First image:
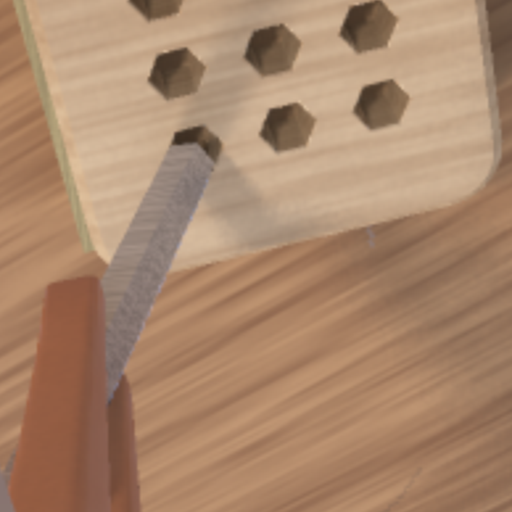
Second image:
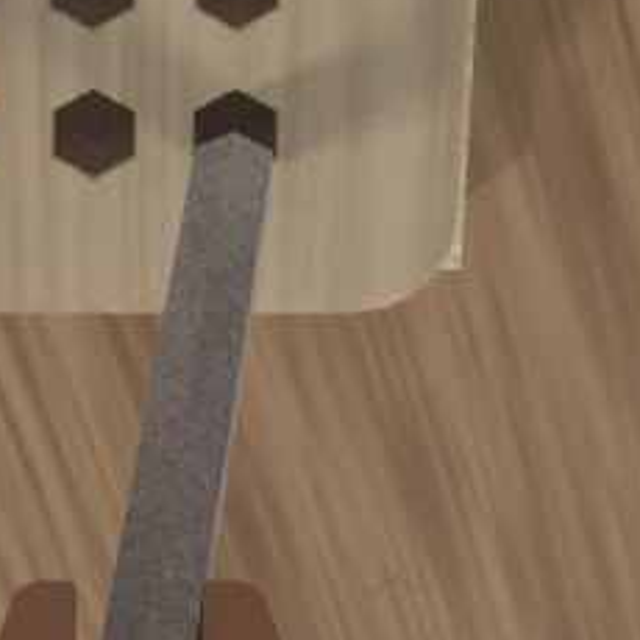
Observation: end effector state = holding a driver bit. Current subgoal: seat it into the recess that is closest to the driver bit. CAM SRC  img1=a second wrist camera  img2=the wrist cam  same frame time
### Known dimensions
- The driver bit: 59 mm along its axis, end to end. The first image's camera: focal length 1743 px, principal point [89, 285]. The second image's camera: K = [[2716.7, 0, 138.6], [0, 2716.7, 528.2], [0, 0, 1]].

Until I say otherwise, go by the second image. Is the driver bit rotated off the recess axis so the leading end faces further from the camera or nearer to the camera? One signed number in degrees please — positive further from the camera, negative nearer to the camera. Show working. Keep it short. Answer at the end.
If it were straight, the driver bit would be seen about 21° from end-on
It's seen about 38° from end-on
Its tail end leans 38 - 21 = 17° further from the camera, so its leading end points nearer to the camera
Final answer: -17
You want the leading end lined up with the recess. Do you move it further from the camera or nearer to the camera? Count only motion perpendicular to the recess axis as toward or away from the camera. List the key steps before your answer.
The second image: leading end at [234, 164], recess at [235, 134]
The first image: leading end at [188, 165], recess at [195, 151]
Let g be the gap along the axis, d the offset away from the second image's camera, and s the offset to the right in the second image
s ≈ -0.2 mm
In the second image it looks 1.7 mm out along the axis: 0.35 g + 0.94 d = 1.7
In the first image it looks 1.1 mm out along the axis: 0.48 g + 0.06 d + 0.87 s = 1.1
Solving: g = 2.5 mm, d = 0.9 mm
Final answer: Nearer
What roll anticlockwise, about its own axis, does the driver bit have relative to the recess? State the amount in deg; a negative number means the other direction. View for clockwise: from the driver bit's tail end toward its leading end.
0
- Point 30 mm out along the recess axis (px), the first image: [241, 325]
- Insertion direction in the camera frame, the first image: [-0.07, -0.53, 0.84]
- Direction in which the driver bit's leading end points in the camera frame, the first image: [0.24, -0.46, 0.85]
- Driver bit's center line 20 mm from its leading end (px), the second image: [194, 399]
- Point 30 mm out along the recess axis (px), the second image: [254, 353]
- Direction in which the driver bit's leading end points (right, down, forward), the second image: [0.13, -0.71, 0.69]
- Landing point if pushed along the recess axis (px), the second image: [233, 149]
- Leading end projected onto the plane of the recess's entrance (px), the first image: [185, 152]
